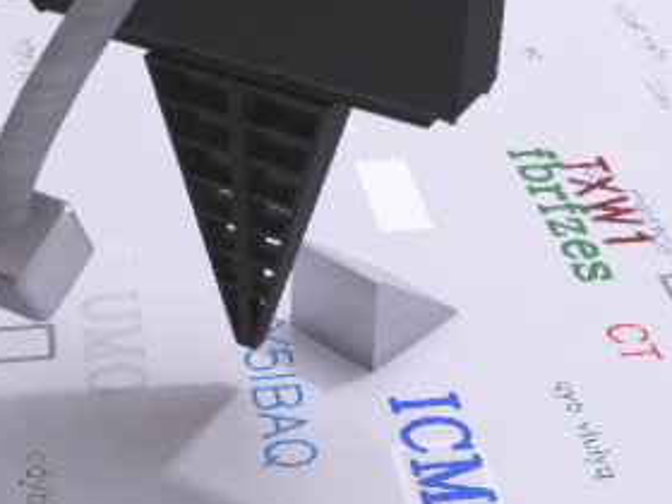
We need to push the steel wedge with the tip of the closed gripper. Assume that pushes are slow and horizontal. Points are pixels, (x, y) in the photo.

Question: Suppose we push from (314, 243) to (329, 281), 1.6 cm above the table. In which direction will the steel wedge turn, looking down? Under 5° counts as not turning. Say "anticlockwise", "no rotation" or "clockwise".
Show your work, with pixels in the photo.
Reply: In the photo, it goes mostly down.
The center of mass is at (363, 298).
The push's line passes left of the center of mass.
Pushing down, left of the center of mass, turns it counterclockwise.
Answer: anticlockwise
